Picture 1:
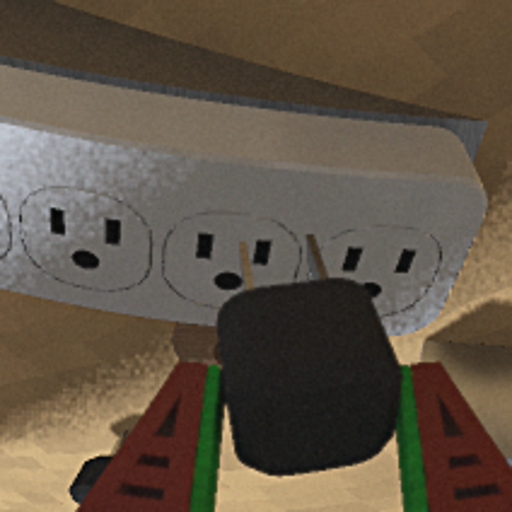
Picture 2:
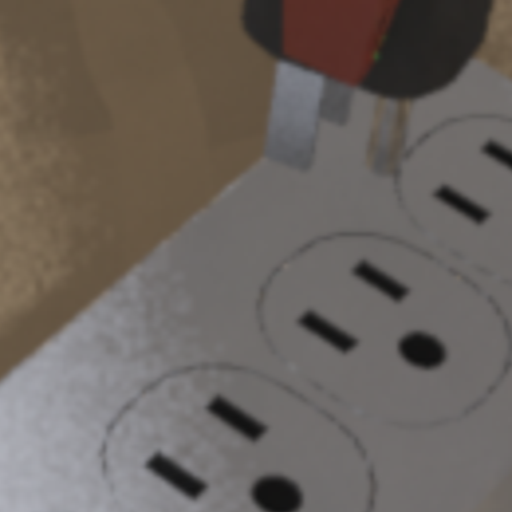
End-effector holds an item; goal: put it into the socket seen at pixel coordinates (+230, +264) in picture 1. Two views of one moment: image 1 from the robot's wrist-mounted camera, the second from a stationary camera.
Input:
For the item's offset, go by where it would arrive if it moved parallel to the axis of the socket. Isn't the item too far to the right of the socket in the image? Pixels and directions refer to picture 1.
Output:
Yes

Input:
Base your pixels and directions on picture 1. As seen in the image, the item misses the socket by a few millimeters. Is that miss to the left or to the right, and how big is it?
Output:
To the right, 9.7 mm

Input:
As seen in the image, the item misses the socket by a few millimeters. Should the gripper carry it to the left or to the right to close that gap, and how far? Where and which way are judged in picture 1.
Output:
To the left, 9.7 mm

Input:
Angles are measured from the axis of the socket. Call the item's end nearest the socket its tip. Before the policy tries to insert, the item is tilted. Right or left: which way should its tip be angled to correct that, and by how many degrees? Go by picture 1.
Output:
Right, 7 degrees

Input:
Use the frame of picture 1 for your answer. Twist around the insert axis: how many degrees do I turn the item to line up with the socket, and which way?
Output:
11°, clockwise

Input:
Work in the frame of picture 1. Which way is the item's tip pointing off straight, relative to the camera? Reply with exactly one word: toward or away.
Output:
away

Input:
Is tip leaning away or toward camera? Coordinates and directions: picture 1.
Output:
away

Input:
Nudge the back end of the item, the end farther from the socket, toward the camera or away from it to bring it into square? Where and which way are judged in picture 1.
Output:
Away from it

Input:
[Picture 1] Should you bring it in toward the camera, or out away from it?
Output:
Out away from it

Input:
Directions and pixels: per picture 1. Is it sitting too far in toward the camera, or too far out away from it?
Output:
Too far in toward the camera

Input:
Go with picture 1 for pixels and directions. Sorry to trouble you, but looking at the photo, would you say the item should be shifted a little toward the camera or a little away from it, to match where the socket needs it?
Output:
away
